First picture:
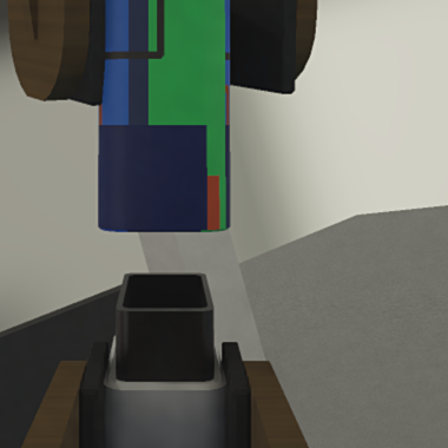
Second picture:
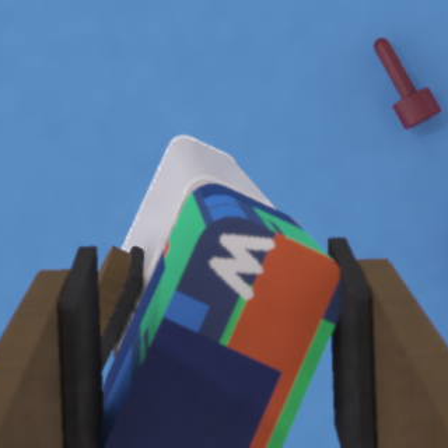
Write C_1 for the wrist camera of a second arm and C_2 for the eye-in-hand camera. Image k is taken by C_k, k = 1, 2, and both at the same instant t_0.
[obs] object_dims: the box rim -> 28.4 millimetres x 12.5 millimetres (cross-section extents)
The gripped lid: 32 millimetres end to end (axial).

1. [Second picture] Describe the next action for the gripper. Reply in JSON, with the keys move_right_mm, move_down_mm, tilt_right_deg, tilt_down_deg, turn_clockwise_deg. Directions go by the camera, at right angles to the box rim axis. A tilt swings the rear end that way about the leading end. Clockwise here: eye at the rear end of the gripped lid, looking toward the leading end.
{"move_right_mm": 0.0, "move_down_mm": 0.2, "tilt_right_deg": 0, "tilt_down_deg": 0, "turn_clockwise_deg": 0}
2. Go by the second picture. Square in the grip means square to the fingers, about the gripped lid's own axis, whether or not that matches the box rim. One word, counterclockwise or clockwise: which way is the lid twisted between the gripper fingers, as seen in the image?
clockwise
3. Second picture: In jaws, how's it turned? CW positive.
+27°
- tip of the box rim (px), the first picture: (165, 289)
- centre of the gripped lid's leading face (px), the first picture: (164, 218)
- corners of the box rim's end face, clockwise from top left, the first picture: (124, 272), (205, 272), (215, 311), (115, 311)
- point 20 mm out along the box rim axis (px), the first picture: (165, 146)
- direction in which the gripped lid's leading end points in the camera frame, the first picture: [0.00, 1.00, -0.04]
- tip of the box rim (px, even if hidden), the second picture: (200, 299)
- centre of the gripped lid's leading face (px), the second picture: (204, 314)
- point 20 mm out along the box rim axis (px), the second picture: (209, 335)
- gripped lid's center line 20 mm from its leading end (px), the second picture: (214, 353)
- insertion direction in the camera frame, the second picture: [-0.04, 0.10, 0.99]
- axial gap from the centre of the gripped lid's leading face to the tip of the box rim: 10.0 mm
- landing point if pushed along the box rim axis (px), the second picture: (200, 298)
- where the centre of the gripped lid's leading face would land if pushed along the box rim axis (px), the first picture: (164, 289)
